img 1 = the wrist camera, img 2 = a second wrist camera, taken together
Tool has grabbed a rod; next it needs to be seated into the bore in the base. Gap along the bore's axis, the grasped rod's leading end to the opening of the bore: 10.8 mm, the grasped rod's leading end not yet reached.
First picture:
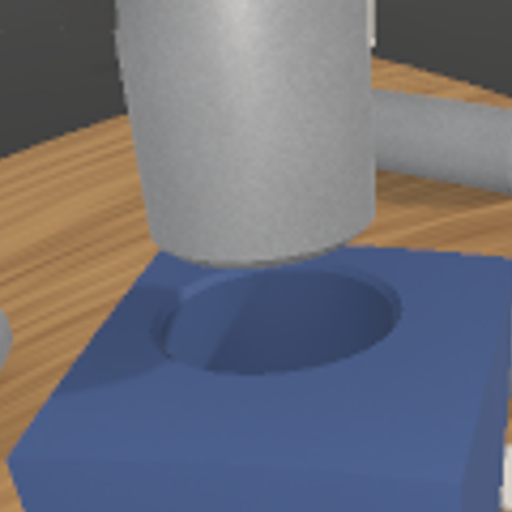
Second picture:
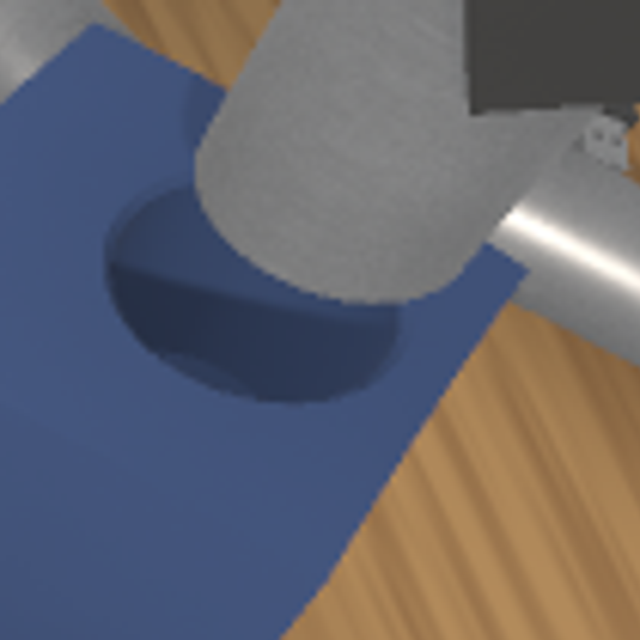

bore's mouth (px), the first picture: (275, 311)
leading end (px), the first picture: (264, 229)
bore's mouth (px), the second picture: (264, 278)
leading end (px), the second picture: (330, 207)
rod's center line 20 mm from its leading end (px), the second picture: (440, 52)
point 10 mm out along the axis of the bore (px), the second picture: (308, 209)
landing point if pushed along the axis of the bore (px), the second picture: (281, 281)
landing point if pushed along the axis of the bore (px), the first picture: (272, 306)

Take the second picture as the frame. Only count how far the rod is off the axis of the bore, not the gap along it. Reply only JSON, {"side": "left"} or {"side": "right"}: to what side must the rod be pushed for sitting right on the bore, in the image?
{"side": "left"}

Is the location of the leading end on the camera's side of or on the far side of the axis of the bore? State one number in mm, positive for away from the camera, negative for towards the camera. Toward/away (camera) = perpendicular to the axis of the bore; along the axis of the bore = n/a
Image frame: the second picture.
0.6
